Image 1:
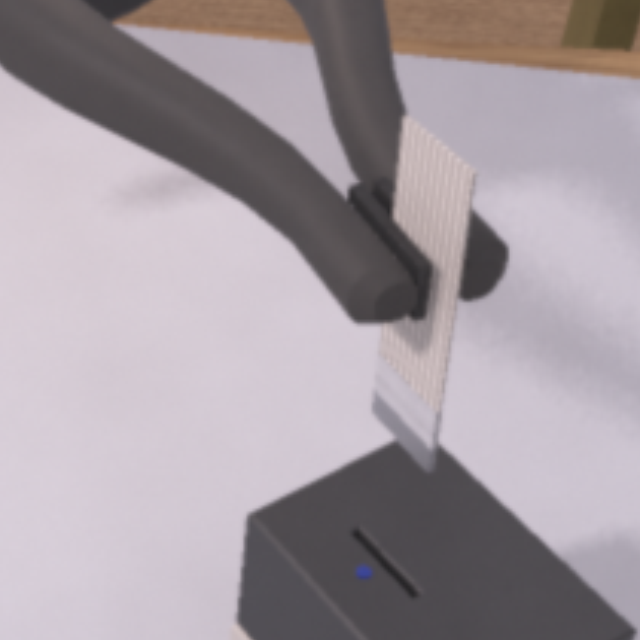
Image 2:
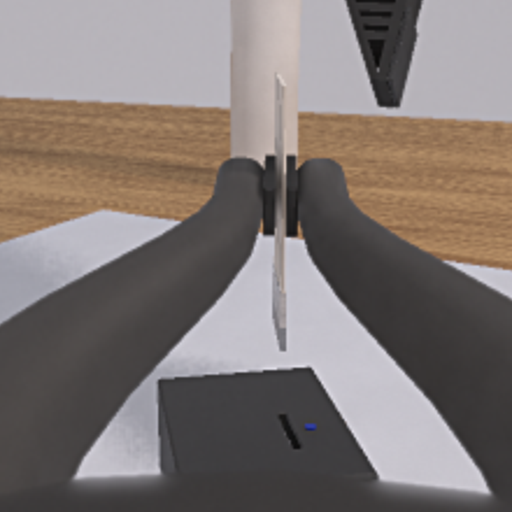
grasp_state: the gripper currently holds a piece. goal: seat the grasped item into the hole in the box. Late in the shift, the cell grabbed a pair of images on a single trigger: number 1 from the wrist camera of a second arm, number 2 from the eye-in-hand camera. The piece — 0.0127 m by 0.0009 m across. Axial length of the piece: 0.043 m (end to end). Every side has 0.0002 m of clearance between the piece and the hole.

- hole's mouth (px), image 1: (385, 561)
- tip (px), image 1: (402, 440)
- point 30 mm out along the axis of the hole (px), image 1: (419, 404)
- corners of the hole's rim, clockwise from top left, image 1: (351, 531), (359, 527), (421, 592), (413, 597)
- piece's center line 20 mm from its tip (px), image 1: (417, 316)
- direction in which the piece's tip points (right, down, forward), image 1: [0.01, 0.72, 0.69]
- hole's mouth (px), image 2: (289, 429)
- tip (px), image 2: (279, 334)
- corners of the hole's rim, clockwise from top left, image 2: (277, 413), (284, 412), (301, 447), (293, 448)
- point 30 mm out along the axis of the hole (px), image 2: (287, 263)
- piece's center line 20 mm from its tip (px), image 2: (279, 220)
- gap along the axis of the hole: 19.0 mm
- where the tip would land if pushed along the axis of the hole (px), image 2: (280, 440)
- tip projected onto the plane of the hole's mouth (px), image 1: (382, 536)
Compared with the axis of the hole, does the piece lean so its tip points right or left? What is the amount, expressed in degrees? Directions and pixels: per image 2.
1° left
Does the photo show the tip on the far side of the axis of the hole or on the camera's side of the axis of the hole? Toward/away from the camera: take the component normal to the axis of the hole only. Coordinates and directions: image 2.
camera's side
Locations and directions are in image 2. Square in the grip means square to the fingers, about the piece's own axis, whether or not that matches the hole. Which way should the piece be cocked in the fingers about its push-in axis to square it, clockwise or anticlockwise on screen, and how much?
clockwise, 6°
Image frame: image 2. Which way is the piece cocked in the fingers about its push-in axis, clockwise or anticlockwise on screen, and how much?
anticlockwise, 6°
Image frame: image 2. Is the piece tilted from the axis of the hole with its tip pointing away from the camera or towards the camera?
away
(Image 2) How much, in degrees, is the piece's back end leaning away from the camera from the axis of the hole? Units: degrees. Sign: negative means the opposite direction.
-4
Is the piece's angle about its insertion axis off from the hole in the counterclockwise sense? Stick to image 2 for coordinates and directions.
No.
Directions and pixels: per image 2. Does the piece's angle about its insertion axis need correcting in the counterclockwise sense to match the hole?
Yes.
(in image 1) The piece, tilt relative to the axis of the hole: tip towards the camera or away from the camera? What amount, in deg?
3° towards
